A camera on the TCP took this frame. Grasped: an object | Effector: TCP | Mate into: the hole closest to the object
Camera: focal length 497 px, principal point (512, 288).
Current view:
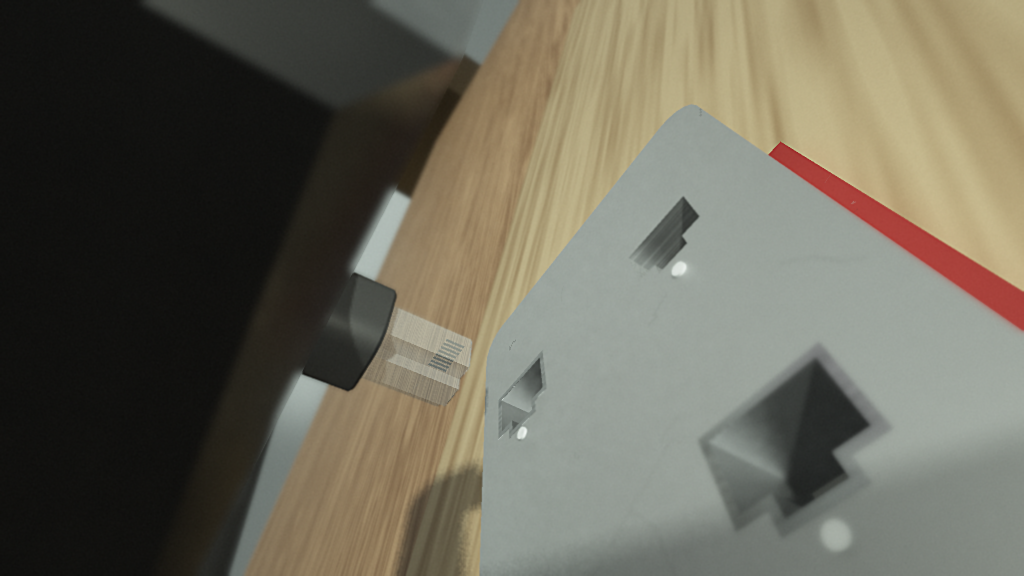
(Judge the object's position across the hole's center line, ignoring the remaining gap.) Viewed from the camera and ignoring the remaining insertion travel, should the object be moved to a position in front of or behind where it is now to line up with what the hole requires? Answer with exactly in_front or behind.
in_front

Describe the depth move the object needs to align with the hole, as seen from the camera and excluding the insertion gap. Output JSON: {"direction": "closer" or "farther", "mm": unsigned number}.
{"direction": "closer", "mm": 4.6}

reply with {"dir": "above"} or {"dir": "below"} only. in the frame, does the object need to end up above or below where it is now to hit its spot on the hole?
{"dir": "above"}

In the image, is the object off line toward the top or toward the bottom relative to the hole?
Toward the bottom

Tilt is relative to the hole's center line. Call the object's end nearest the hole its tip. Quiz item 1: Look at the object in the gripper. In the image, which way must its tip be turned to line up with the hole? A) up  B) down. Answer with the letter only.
B
